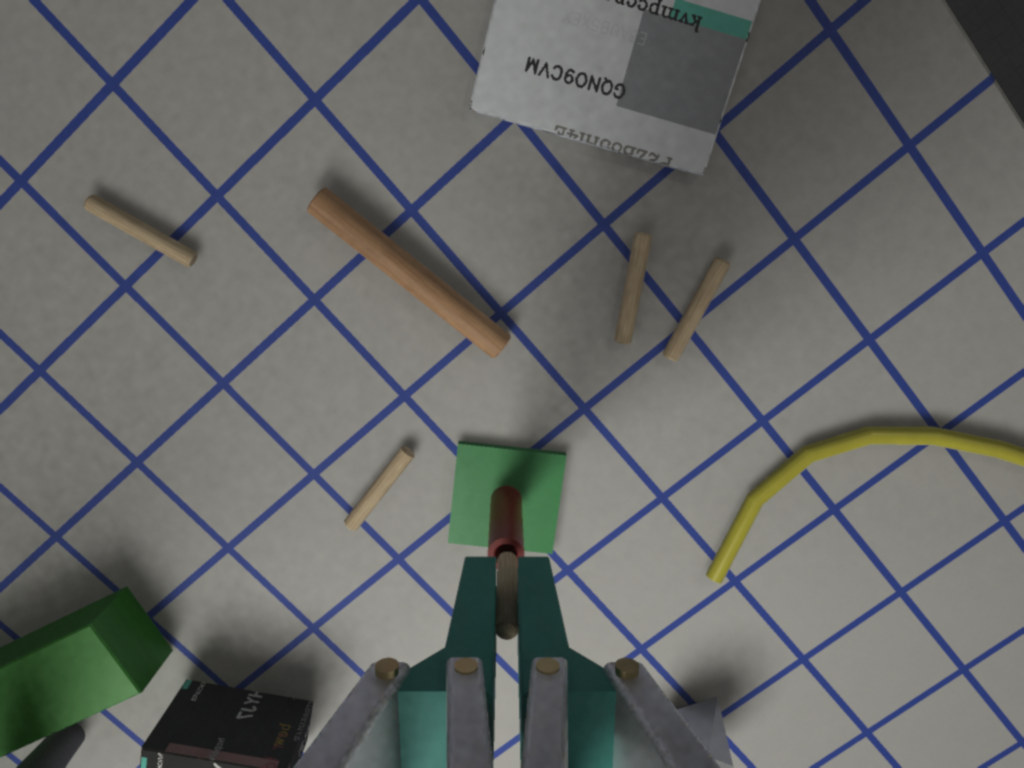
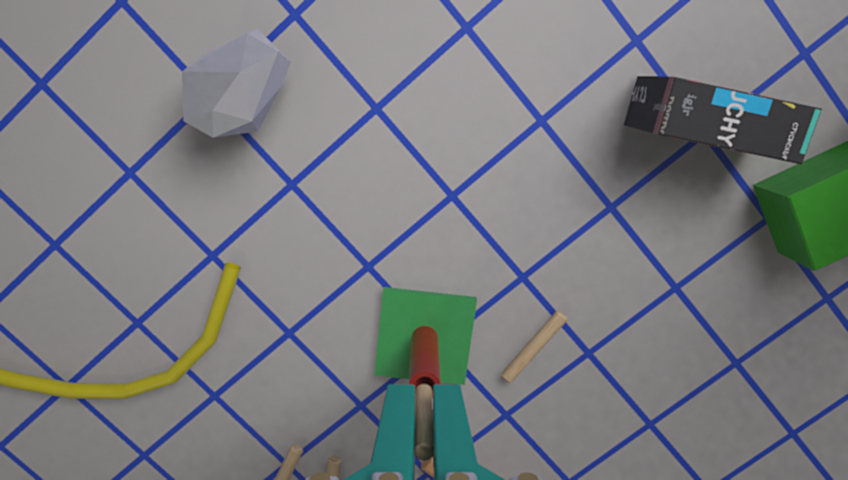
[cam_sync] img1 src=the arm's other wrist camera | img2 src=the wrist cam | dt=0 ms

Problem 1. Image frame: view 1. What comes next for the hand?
It's lined up and straight, so slide it straight in.
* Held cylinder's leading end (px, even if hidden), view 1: [507, 559]
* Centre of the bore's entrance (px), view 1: [506, 554]
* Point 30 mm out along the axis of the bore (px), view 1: [505, 612]
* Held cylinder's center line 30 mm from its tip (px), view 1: [506, 619]
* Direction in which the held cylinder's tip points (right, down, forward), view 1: [0.00, -0.26, 0.96]
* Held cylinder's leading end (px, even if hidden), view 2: [423, 391]
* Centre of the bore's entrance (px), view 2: [424, 386]
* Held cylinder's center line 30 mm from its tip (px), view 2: [424, 442]
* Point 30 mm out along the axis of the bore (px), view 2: [425, 436]
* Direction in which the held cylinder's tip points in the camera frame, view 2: [0.00, -0.26, 0.97]
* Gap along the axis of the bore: 3.1 mm
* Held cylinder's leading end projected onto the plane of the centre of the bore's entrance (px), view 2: [423, 386]
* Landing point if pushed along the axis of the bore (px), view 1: [507, 554]
